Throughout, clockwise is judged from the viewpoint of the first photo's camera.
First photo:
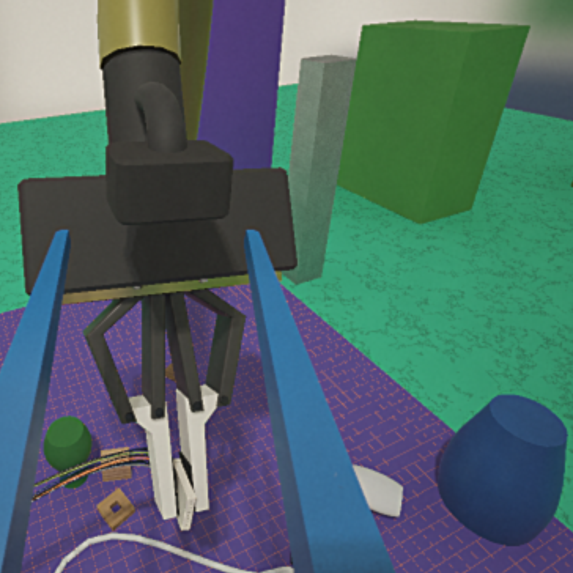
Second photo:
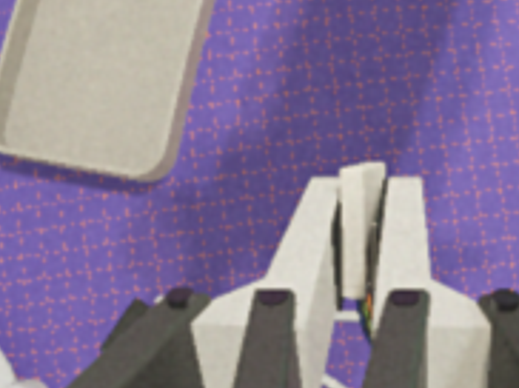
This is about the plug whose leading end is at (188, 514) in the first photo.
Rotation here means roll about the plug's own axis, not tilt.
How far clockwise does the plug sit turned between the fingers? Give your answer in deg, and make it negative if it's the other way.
10

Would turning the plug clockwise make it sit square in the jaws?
no

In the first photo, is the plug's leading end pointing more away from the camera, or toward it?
toward
